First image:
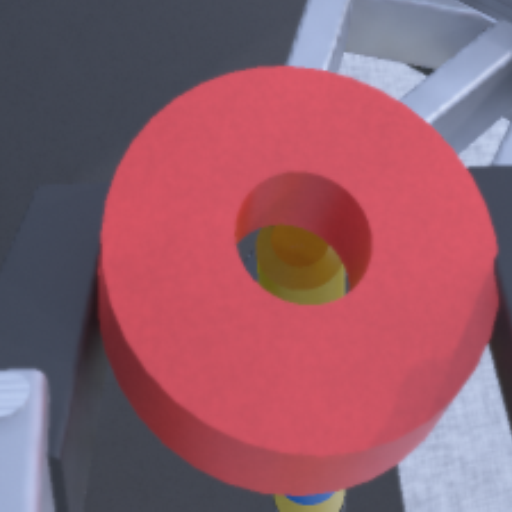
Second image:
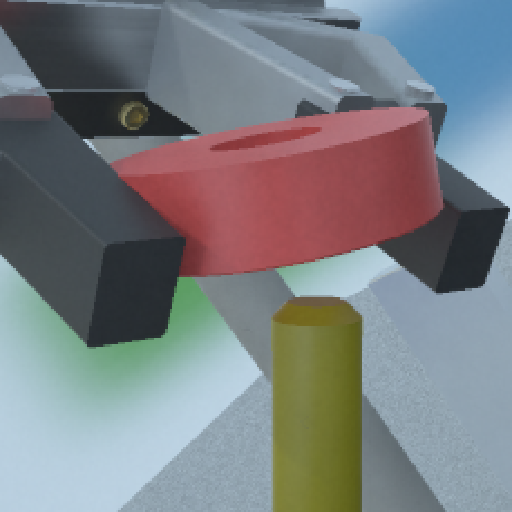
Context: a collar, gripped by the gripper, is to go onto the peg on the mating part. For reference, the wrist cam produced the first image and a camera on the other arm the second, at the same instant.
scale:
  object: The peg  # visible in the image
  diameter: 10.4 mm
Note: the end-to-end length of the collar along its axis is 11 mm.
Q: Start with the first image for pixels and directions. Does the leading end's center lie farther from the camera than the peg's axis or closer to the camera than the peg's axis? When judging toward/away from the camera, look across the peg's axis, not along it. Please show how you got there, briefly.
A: The first image: leading end at (285, 286), peg at (300, 238)
The second image: leading end at (282, 230), peg at (316, 301)
Let g be the gap along the axis, d the offset away from the first image's camera, and s the offset to the right in the first image
s ≈ -1.8 mm
In the first image it looks -4.6 mm out along the axis: 0.48 g + 0.88 d + 0.01 s = -4.6
In the second image it looks 8.4 mm out along the axis: 0.98 g - 0.15 d - 0.12 s = 8.4
Solving: g = 7.0 mm, d = -9.0 mm
Final answer: closer

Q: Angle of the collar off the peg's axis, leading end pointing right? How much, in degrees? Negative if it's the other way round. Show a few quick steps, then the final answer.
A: Leading end at (285, 286)
10 mm back along its center line: (301, 241)
If it were straight, that would be at (283, 237)
The difference has a component of 18.6 px right
At about 10.25 px/mm, that's 18.6 / 10.25 = 1.8 mm
Its back end leans asin(1.8 / 10) = 10° that way, so its leading end points left
Final answer: -10

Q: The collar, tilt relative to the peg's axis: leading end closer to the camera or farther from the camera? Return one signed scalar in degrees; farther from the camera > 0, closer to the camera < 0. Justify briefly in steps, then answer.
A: Leading end at (285, 286)
10 mm back along its center line: (301, 241)
If it were straight, that would be at (283, 237)
The difference has a component of 4.2 px closer to the camera
At about 9.61 px/mm, that's 4.2 / 9.61 = 0.4 mm
Its back end leans asin(0.4 / 10) = 2° that way, so its leading end points farther from the camera
Final answer: +2

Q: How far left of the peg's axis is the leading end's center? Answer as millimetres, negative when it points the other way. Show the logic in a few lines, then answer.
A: Leading end at (285, 286), peg at (300, 238)
Gap along the axis ≈ 7.0 mm
Pushed straight on, it lands at (287, 317)
Its miss has a component of 16.2 px left
Scale that way ≈ 9.02 px/mm
Offset = 16.2 / 9.02 = 1.8 mm
Final answer: +1.8
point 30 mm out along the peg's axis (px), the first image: (294, 79)
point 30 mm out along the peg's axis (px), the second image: (316, 32)
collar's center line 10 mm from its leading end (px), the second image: (267, 149)
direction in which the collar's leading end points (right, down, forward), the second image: [0.17, 0.97, 0.17]
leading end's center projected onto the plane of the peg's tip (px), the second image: (282, 288)

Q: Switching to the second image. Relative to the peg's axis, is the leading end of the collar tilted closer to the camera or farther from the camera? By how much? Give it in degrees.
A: 4 degrees farther

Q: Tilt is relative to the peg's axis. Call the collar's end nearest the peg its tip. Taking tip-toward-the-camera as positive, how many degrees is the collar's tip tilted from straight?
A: -4 degrees
